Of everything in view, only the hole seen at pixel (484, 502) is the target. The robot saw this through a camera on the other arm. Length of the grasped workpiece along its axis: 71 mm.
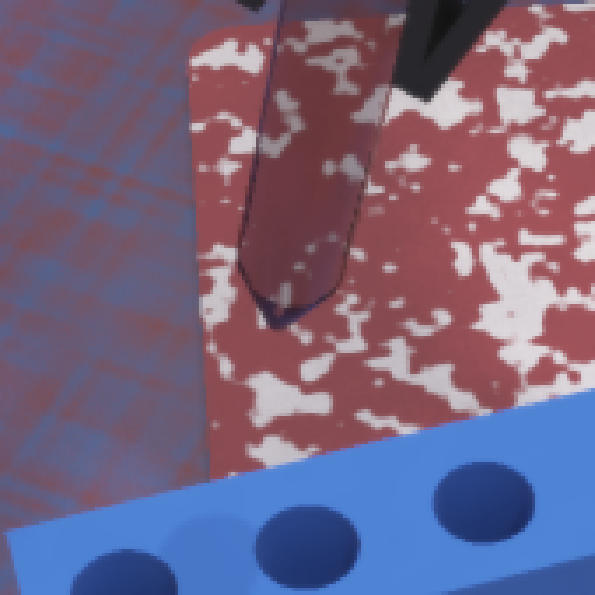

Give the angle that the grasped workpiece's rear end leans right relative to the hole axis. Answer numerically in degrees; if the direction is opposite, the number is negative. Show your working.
Leading end at (277, 320)
30 mm back along its center line: (316, 141)
If it were straight, that would be at (249, 110)
The difference has a component of 65.5 px right
At about 10.01 px/mm, that's 65.5 / 10.01 = 6.5 mm
Its rear end leans asin(6.5 / 30) = 13° that way, so its leading end points left
Final answer: +13
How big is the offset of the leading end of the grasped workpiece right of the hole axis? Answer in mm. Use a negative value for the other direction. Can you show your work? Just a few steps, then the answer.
Leading end at (277, 320), hole at (484, 502)
Gap along the axis ≈ 28.2 mm
Pushed straight in, it lands at (298, 478)
Its miss has a component of 183.6 px left
Scale that way ≈ 8.02 px/mm
Offset = 183.6 / 8.02 = 22.9 mm
Final answer: -22.9
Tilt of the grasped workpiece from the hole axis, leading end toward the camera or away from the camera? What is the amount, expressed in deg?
Away, 7°
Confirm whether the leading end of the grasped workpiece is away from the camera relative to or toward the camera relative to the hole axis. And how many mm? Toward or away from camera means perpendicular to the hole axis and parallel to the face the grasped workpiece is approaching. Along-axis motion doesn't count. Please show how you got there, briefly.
Leading end at (277, 320), hole at (484, 502)
Gap along the axis ≈ 28.2 mm
Pushed straight in, it lands at (298, 478)
Its miss has a component of 35.5 px away from the camera
Scale that way ≈ 6.32 px/mm
Offset = 35.5 / 6.32 = 5.6 mm
Final answer: Away, 5.6 mm
